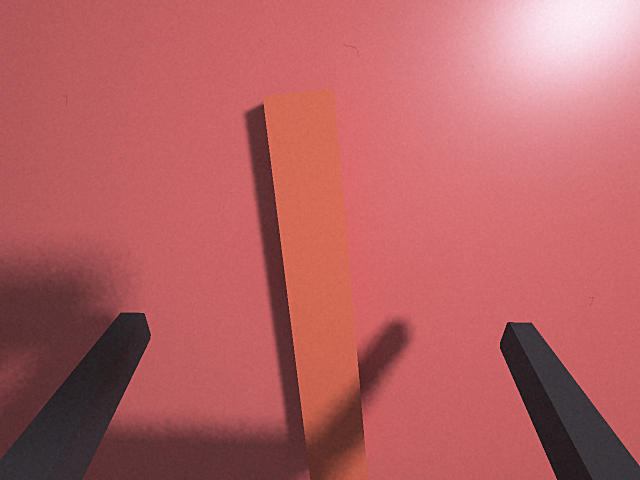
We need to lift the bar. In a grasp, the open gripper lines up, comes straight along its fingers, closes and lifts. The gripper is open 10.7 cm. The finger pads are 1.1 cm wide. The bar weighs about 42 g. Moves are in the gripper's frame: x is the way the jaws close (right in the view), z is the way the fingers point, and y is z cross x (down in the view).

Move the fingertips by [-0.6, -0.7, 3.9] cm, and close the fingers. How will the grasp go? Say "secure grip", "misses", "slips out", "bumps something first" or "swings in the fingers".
secure grip
